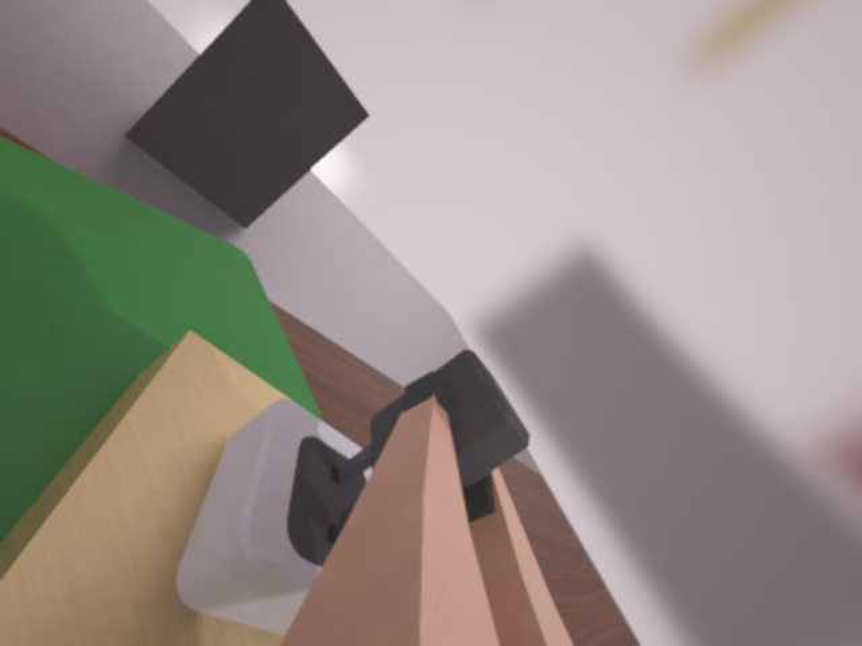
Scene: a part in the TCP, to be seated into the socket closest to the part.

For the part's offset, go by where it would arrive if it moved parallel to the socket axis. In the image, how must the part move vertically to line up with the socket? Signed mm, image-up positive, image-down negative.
+0.9 mm
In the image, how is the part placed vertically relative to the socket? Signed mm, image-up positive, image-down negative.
-0.9 mm
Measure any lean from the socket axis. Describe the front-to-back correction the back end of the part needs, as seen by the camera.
Leaning toward the camera
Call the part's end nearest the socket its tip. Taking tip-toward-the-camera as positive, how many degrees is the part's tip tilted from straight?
4 degrees
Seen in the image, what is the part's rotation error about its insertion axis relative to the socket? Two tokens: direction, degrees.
clockwise 5
